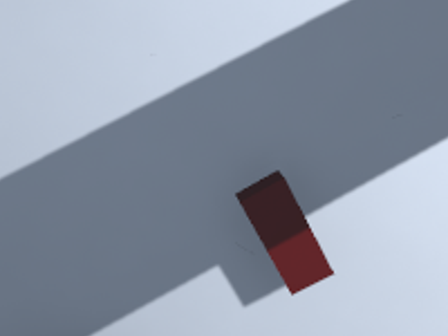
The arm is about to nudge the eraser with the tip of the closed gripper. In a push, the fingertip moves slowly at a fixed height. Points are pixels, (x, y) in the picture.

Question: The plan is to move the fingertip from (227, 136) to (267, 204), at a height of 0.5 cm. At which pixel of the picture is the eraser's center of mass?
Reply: (285, 234)

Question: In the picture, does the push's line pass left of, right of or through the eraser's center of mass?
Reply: Through it

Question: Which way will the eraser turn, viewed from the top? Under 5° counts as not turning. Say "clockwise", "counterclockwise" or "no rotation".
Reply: no rotation
